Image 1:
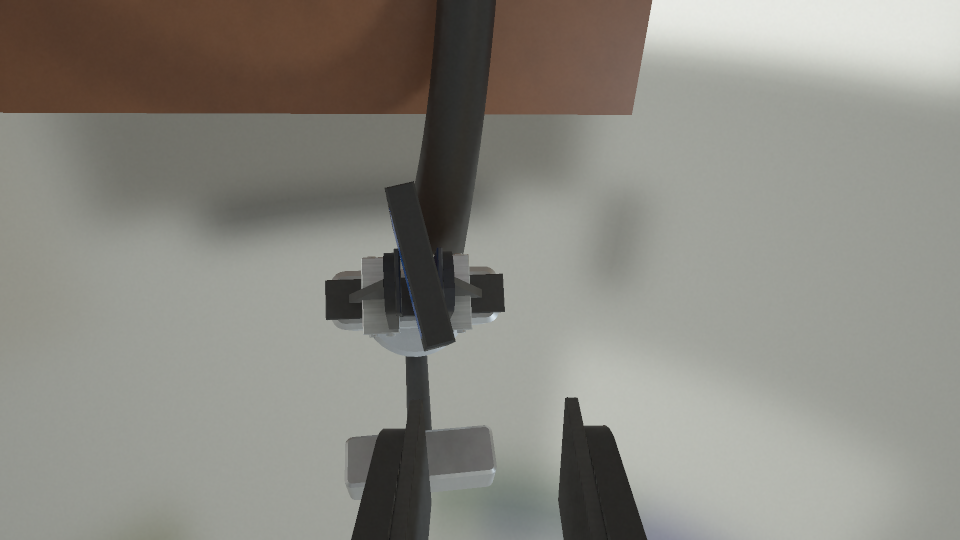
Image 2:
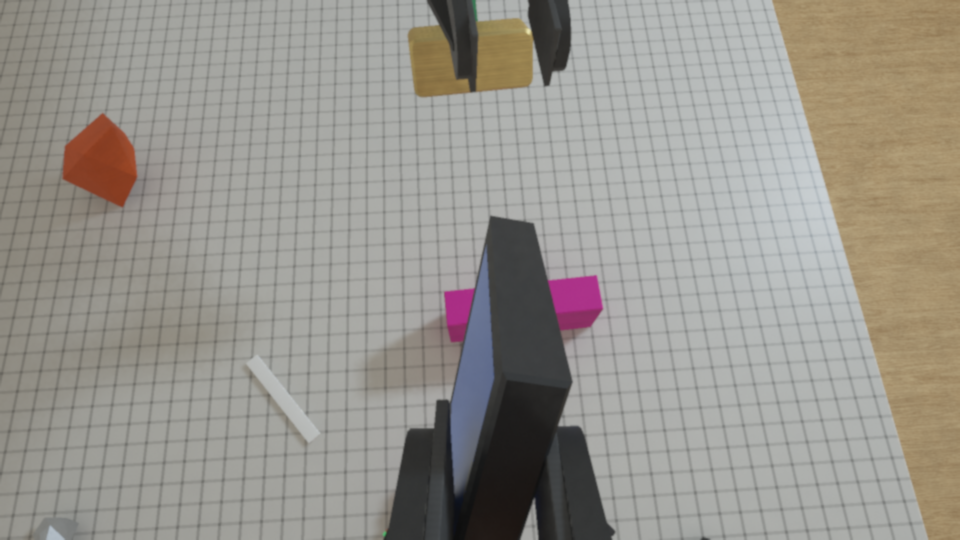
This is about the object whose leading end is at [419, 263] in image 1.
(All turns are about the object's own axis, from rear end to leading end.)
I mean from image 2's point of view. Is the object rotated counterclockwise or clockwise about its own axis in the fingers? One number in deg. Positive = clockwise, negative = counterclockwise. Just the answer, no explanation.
12
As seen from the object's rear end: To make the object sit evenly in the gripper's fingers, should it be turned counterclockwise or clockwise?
Counterclockwise
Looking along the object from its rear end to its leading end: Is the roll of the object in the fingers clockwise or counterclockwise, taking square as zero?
Clockwise
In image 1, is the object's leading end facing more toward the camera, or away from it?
Toward
